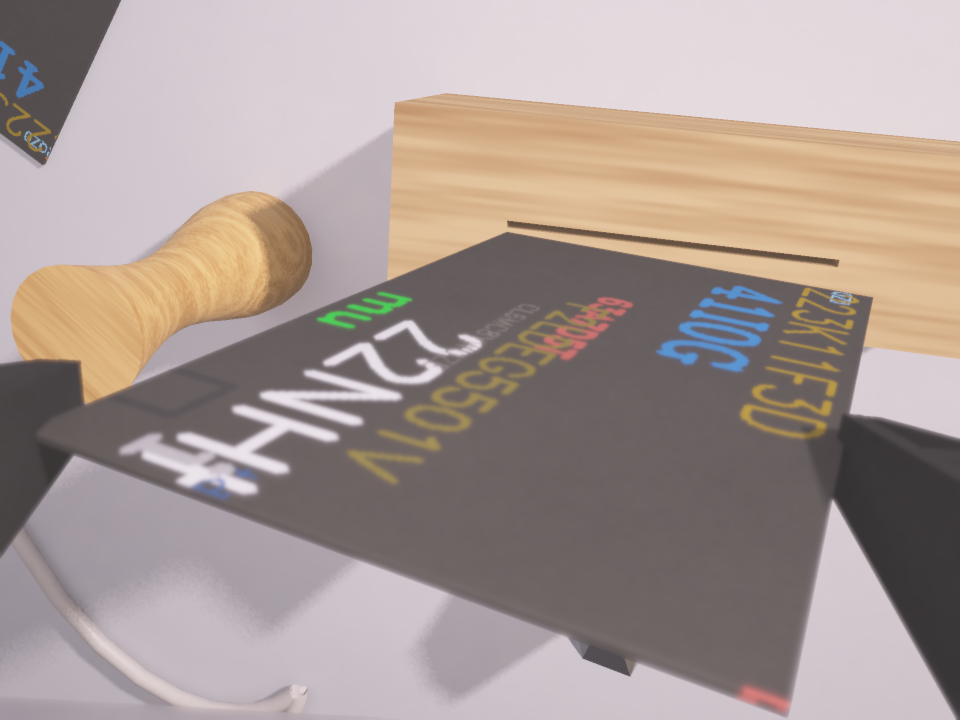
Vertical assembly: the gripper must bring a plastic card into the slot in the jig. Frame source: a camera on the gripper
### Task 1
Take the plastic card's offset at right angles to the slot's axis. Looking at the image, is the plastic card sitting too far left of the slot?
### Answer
No
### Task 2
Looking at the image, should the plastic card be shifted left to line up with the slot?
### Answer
Yes
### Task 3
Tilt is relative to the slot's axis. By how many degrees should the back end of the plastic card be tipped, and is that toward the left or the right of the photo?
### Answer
14°, toward the right.
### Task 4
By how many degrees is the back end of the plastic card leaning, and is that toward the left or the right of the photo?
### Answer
14°, toward the left.
